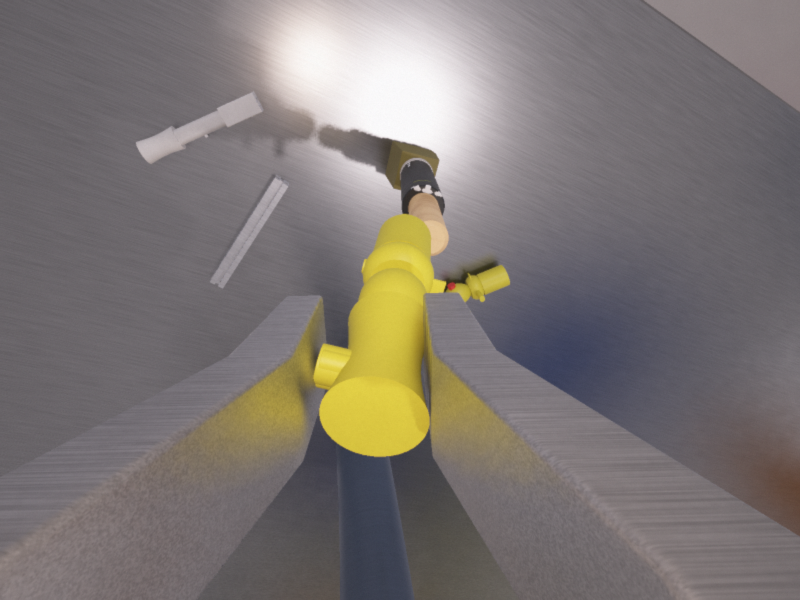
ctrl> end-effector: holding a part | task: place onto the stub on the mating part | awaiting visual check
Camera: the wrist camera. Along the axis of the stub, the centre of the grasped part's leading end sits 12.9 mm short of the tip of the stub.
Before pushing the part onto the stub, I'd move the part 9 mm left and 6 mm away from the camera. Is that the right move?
No. That move goes the wrong way. Tilt the part's rear end 5° right and 4° toward the camera, pivoting on its leading end. Shift the part 9 mm right and 6 mm away from the camera. Then guide it straight on.
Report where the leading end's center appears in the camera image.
(404, 239)
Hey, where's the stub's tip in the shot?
(430, 240)
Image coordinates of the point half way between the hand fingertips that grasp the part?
(374, 337)
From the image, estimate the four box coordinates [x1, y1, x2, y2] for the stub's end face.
[415, 226, 444, 253]
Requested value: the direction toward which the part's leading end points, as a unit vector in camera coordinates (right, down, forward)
[0.07, -0.51, 0.86]
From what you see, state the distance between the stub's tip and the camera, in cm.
16.3 cm
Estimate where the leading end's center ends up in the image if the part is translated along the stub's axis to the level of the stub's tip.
(404, 227)
